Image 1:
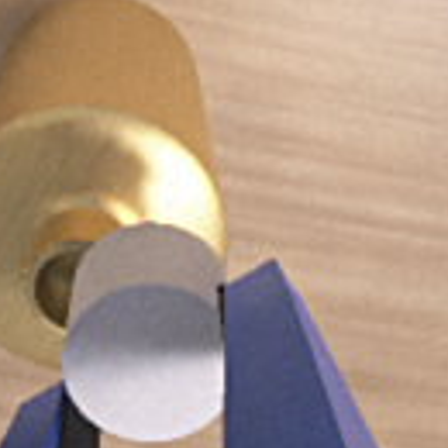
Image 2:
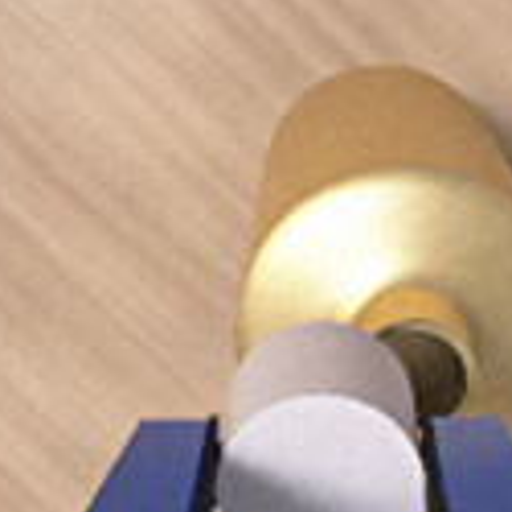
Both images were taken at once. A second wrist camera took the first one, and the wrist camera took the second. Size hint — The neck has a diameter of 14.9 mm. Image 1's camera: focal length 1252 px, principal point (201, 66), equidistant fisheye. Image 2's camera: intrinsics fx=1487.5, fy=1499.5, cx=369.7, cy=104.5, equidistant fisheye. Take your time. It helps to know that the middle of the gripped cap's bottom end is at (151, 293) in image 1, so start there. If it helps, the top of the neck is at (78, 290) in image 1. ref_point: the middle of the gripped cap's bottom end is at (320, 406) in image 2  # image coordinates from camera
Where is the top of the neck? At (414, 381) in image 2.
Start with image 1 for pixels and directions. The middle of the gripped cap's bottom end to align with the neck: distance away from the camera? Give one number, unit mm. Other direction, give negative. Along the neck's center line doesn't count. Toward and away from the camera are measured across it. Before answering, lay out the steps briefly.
Image 1: leading end at (151, 293), neck at (78, 290)
Image 2: leading end at (320, 406), neck at (414, 381)
Let g be the gap along the axis, d the offset away from image 1's camera, and s the offset to the right in image 1
s ≈ 9.5 mm
In image 1 it looks -0.6 mm out along the axis: 0.42 g + 0.91 d - 0.06 s = -0.6
In image 2 it looks 1.0 mm out along the axis: 0.35 g - 0.67 d - 0.65 s = 1.0
Solving: g = 10.9 mm, d = -5.0 mm
Answer: +5.0
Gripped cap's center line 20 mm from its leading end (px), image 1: (150, 363)
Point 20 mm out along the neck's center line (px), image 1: (72, 359)
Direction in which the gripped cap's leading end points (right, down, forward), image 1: [-0.04, -0.22, 0.98]
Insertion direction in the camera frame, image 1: [-0.05, -0.25, 0.97]
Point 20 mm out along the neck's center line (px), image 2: (425, 449)
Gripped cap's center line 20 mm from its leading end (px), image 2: (320, 489)
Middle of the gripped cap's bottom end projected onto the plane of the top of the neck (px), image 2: (321, 371)
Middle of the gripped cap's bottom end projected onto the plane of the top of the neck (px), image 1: (150, 259)
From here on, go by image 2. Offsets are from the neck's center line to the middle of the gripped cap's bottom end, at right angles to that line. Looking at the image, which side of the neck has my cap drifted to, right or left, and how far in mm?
Left, 10.5 mm
